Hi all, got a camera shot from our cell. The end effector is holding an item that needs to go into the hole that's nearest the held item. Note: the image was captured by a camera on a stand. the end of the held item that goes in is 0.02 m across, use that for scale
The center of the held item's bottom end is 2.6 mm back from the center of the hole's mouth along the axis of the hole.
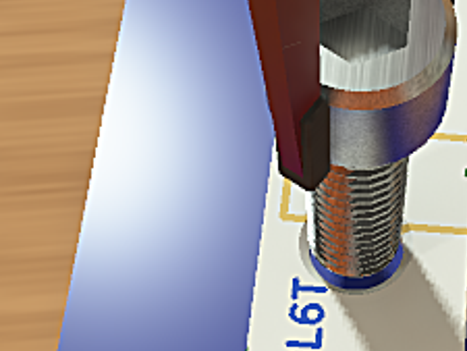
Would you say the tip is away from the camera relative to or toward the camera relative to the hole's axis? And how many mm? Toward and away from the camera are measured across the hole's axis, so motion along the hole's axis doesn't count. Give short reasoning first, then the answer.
Tip at (354, 237), hole at (356, 243)
Gap along the axis ≈ 2.6 mm
Pushed straight in, it lands at (355, 243)
Its miss has a component of 0.1 px toward the camera
Scale that way ≈ 4.13 px/mm
Offset = 0.1 / 4.13 = 0.0 mm
Answer: 0.0 mm
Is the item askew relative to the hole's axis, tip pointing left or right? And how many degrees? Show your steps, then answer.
Tip at (354, 237)
50 mm back along its center line: (357, 108)
If it were straight, that would be at (346, 103)
The difference has a component of 10.0 px right
At about 5.74 px/mm, that's 10.0 / 5.74 = 1.7 mm
Its rear end leans asin(1.7 / 50) = 2° that way, so its tip points left
Answer: left, 2°
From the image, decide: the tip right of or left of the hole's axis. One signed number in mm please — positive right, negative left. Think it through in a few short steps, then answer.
Tip at (354, 237), hole at (356, 243)
Gap along the axis ≈ 2.6 mm
Pushed straight in, it lands at (355, 243)
Its miss has a component of 1.0 px left
Scale that way ≈ 4.64 px/mm
Offset = 1.0 / 4.64 = 0.2 mm
Answer: -0.2
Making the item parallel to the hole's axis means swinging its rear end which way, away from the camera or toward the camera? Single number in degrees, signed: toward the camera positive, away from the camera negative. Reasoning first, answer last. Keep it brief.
If it were straight, the item would be seen about 28° from end-on
It's seen about 27° from end-on
Its rear end leans 28 - 27 = 1° toward the camera, so its tip points away from the camera
Answer: -1
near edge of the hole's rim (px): (358, 286)
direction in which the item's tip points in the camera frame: [-0.10, 0.34, 0.93]
